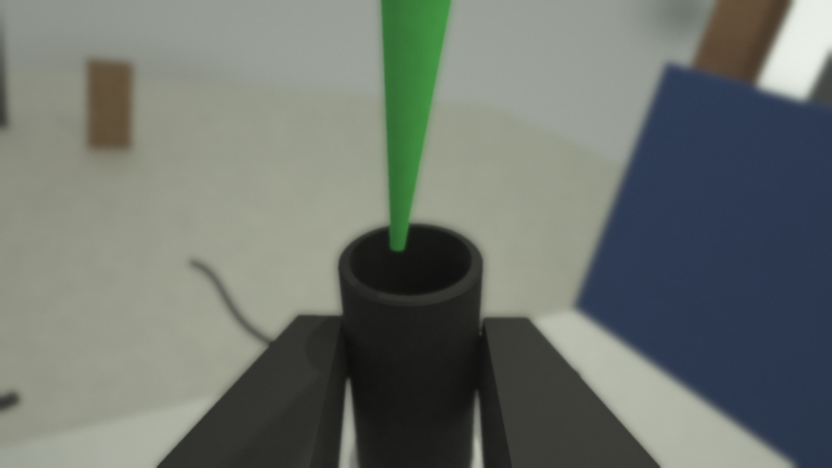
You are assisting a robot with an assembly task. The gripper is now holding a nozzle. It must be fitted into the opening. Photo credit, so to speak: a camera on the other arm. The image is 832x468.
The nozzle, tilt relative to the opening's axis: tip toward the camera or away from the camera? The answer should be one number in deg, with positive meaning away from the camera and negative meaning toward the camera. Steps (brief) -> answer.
If it were straight, the nozzle would be seen about 57° from end-on
It's seen about 65° from end-on
Its tail end leans 65 - 57 = 8° away from the camera, so its tip points toward the camera
Answer: -8

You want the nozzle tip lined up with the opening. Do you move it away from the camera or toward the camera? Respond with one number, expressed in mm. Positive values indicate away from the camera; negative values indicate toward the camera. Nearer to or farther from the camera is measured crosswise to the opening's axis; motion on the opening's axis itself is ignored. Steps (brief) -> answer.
Tip at [397, 247], opening at [410, 258]
Gap along the axis ≈ 0.3 mm
Pushed straight in, it lands at [397, 249]
Its miss has a component of 8.6 px away from the camera
Scale that way ≈ 3.87 px/mm
Offset = 8.6 / 3.87 = 2.2 mm
Answer: -2.2

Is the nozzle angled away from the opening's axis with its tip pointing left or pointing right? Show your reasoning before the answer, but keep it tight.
Tip at [397, 247]
30 mm back along its center line: [413, 28]
If it were straight, that would be at [389, 32]
The difference has a component of 24.8 px right
At about 8.31 px/mm, that's 24.8 / 8.31 = 3.0 mm
Its tail end leans asin(3.0 / 30) = 6° that way, so its tip points left
Answer: left
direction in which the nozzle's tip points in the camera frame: [-0.08, 0.91, 0.40]
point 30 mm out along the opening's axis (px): [405, 40]
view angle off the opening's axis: 56 deg
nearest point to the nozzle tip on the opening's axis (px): [410, 256]
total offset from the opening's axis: 2.9 mm
